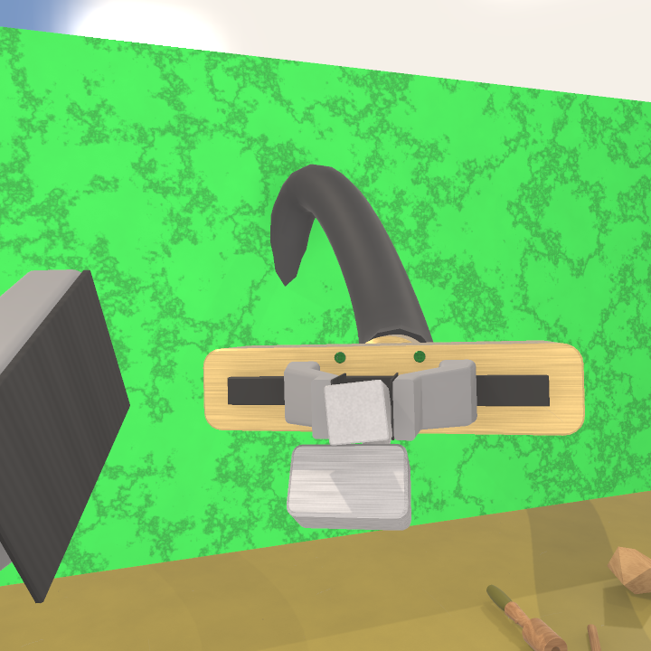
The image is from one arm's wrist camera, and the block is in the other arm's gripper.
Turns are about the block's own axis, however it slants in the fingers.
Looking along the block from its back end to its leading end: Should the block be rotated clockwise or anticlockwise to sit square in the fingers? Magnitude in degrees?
6° anticlockwise
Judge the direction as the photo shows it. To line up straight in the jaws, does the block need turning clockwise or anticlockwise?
clockwise
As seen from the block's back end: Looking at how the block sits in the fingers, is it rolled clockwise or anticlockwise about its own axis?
clockwise
